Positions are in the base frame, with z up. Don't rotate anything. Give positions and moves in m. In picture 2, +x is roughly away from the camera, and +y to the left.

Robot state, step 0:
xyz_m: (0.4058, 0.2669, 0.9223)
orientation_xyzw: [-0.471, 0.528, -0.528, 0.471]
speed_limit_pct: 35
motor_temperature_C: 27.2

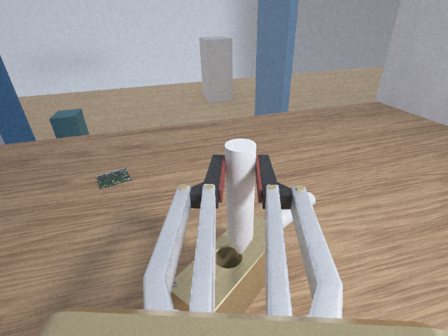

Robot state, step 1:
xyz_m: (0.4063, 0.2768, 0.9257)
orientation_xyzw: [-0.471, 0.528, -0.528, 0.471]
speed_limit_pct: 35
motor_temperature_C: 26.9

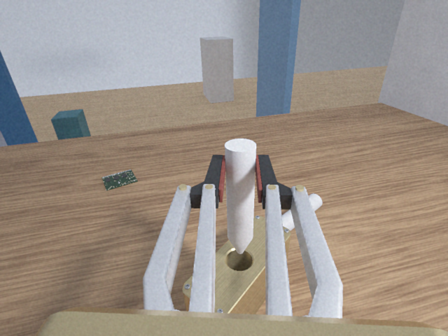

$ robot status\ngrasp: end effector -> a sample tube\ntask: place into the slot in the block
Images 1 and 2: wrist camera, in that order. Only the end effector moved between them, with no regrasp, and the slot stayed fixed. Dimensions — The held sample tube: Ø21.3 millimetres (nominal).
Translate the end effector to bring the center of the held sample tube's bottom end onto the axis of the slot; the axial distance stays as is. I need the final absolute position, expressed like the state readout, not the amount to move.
(0.4073, 0.2776, 0.9257)
